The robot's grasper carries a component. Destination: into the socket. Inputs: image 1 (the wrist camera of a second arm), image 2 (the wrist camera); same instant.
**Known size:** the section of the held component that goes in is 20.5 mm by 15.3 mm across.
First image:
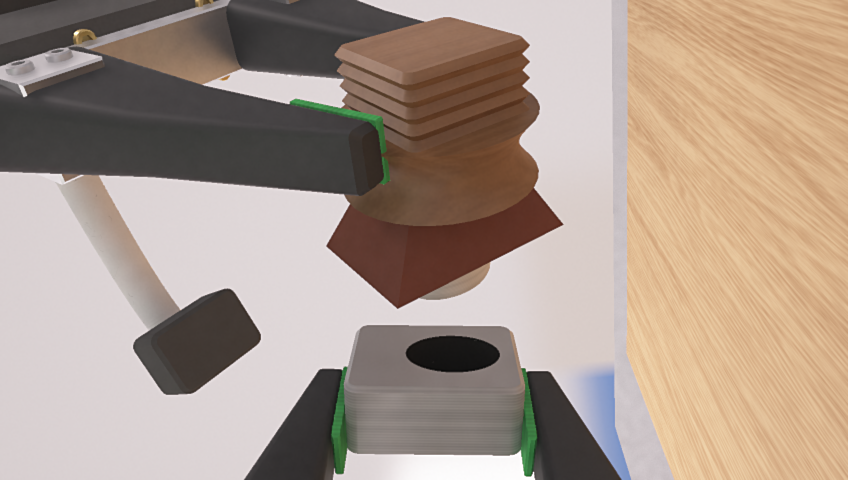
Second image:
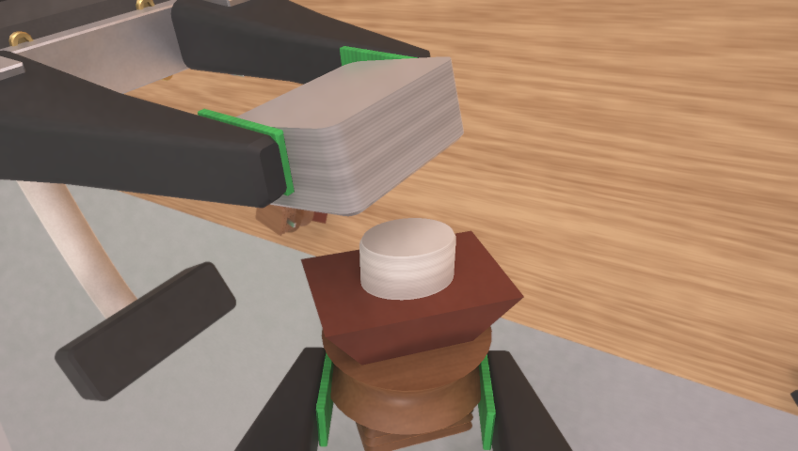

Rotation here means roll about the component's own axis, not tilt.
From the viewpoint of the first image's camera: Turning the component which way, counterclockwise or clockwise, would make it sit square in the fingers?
counterclockwise
